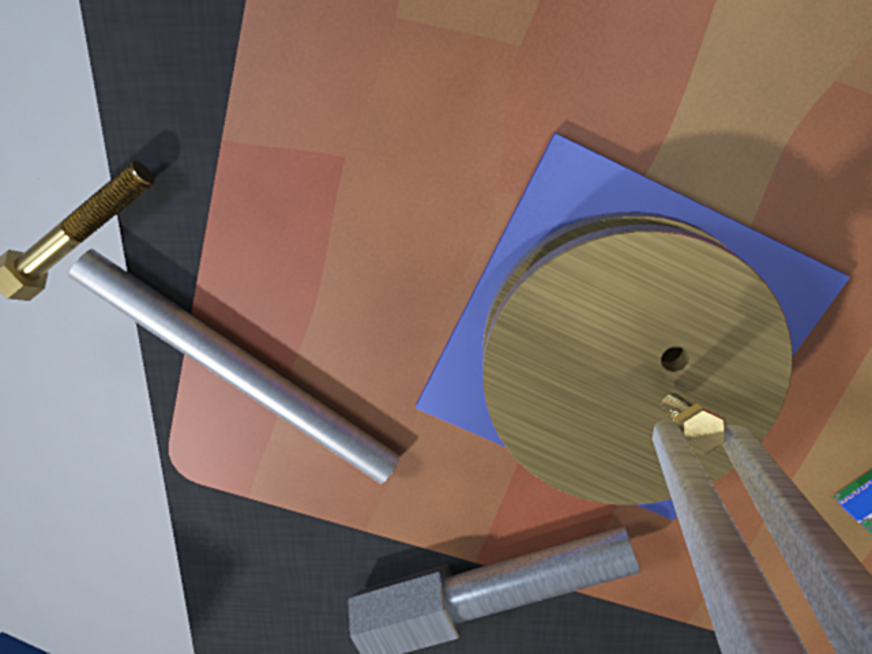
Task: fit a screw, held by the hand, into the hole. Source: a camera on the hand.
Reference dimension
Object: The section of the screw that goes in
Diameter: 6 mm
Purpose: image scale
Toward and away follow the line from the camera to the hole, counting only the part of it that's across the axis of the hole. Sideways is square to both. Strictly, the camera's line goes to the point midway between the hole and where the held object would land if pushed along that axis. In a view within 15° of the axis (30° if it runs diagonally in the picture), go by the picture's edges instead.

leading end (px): (673, 403)
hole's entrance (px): (674, 359)
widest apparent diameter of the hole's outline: 29 px
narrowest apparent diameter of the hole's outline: 25 px
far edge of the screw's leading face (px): (679, 413)
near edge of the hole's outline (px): (668, 348)
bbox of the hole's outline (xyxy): [660, 346, 689, 371]
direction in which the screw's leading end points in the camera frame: [0.08, -0.12, 0.99]
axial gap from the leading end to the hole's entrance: 4.4 mm
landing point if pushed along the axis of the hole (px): (668, 396)

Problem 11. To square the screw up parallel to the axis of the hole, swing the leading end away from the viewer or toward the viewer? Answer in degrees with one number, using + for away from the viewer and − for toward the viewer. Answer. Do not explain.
-13

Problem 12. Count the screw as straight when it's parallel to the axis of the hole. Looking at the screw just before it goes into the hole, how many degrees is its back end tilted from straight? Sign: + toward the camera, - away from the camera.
+13°

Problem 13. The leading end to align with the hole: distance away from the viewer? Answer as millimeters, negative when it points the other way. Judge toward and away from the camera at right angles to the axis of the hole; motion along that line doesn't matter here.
-8.7

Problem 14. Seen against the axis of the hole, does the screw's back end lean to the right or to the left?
right
